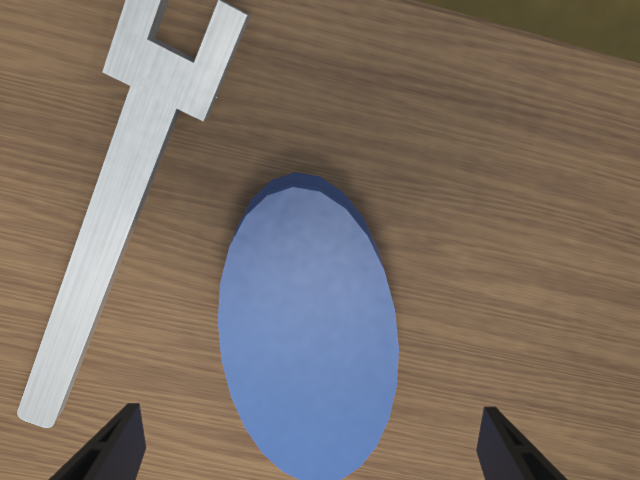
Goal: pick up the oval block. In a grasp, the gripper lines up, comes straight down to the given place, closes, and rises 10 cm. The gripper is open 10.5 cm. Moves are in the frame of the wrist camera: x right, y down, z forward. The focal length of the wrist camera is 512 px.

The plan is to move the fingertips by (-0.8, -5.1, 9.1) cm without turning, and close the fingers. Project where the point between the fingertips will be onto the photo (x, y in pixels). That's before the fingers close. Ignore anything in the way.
(298, 255)

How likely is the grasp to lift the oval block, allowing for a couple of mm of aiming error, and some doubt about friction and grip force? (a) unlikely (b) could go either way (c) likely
c
